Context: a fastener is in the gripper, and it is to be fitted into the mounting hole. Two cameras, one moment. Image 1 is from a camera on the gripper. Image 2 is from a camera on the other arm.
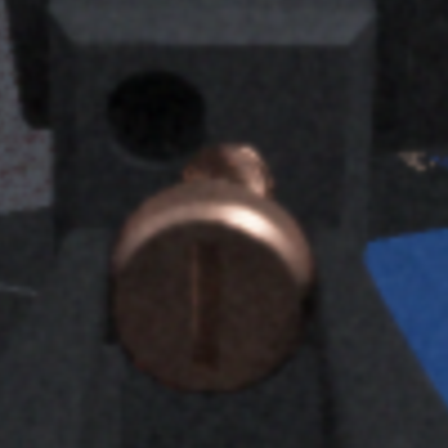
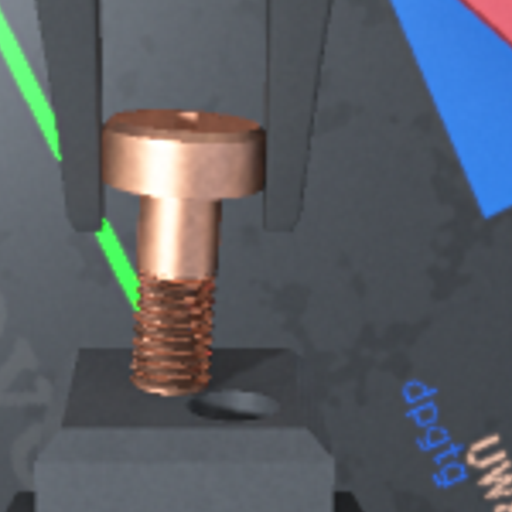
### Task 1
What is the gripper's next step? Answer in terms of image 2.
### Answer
Tilt the fastener's rear end 3 degrees to the left, pivoting on its tip. Move the fastener 6 mm to the right and 6 mm toward the viewer. Then push it straight in.
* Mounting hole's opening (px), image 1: (155, 120)
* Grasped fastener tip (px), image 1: (226, 186)
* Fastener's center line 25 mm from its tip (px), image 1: (207, 303)
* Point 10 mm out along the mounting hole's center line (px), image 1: (152, 160)
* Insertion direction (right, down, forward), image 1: [0.01, -0.38, 0.92]
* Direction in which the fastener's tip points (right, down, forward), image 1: [0.07, -0.38, 0.92]
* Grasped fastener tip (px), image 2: (170, 383)
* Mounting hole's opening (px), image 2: (232, 405)
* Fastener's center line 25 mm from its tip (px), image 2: (185, 125)
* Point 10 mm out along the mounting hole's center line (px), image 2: (233, 303)
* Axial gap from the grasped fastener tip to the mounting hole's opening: 0 mm
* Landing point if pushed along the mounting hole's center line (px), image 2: (170, 387)
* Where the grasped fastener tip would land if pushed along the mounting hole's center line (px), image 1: (226, 184)
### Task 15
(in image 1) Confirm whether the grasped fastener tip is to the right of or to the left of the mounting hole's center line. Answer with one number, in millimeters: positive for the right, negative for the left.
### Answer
6
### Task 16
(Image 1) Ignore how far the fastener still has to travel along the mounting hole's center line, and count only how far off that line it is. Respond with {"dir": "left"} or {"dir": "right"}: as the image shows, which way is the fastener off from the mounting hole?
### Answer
{"dir": "right"}
